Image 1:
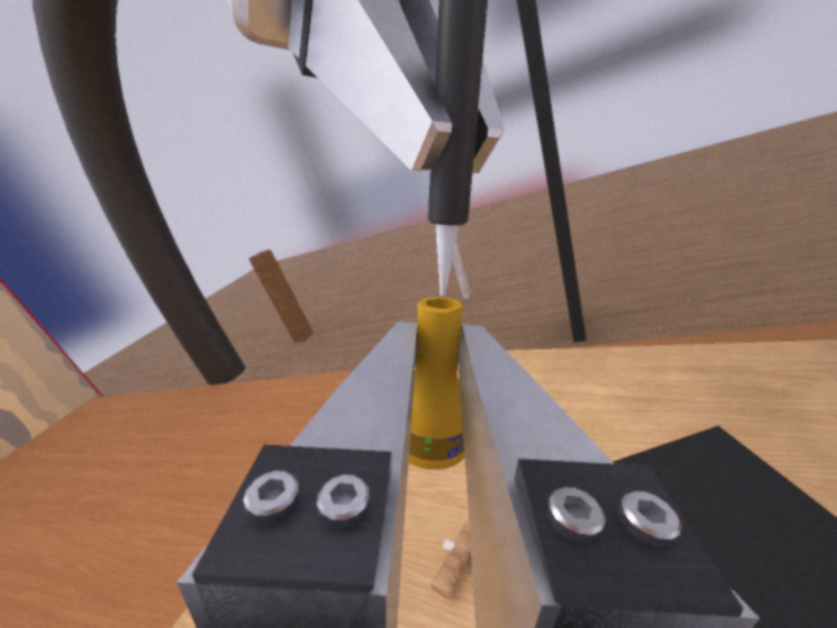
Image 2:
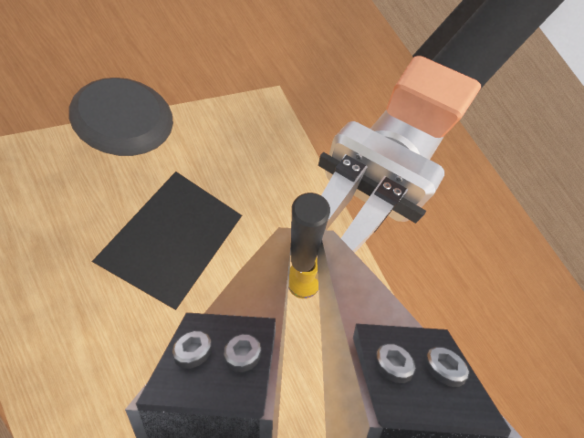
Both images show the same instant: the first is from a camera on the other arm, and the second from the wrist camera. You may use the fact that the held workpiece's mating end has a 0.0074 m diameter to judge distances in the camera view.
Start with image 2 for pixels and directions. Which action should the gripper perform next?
Shift the held workpiece 4.4 mm right and 4.7 mm toward the top of the picture. Then push it straight in.
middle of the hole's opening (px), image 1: [440, 303]
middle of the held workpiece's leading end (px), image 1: [442, 295]
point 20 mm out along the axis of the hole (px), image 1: [444, 239]
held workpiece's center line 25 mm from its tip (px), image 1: [448, 217]
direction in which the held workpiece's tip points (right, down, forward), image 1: [-0.04, 0.93, 0.35]
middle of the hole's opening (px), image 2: [308, 264]
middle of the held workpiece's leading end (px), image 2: [301, 271]
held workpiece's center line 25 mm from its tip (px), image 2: [302, 260]
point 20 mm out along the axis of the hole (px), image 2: [310, 254]
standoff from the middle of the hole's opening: 0.7 mm
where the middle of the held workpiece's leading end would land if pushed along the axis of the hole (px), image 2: [301, 271]
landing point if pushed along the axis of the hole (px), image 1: [442, 297]

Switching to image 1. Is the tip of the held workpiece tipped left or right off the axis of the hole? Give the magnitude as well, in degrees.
0°
